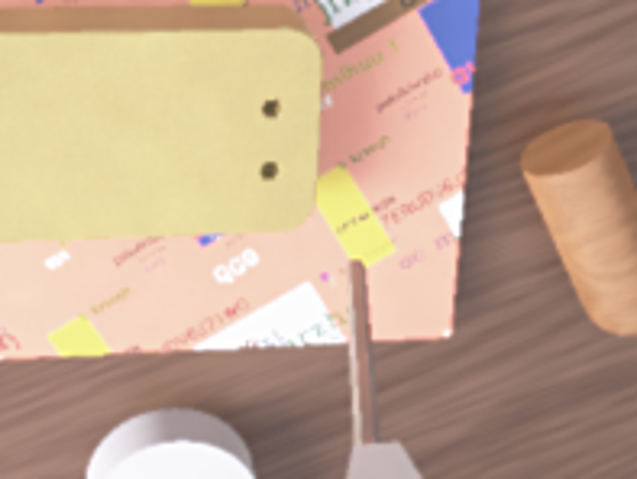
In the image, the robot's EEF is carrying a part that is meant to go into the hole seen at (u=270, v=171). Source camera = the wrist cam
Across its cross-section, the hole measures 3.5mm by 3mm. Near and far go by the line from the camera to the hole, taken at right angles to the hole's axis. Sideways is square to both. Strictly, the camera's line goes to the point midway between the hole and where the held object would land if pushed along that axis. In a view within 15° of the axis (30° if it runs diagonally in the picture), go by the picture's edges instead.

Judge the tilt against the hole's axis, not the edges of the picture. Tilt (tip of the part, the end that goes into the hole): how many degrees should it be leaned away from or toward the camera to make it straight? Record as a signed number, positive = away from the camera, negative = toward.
-4°
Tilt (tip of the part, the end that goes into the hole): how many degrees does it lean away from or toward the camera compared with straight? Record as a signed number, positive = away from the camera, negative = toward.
4°
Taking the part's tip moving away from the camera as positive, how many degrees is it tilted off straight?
4°
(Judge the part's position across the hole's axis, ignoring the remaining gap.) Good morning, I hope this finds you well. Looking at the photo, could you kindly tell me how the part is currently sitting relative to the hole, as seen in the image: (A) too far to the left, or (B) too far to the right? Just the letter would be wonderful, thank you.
B
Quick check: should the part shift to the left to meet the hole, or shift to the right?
It should shift to the left.
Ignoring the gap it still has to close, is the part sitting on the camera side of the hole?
Yes
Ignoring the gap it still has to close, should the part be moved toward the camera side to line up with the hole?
No
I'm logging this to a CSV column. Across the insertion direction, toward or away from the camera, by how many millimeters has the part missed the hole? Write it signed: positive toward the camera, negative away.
1.8
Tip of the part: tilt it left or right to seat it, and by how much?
Left by 9°
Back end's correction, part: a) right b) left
a
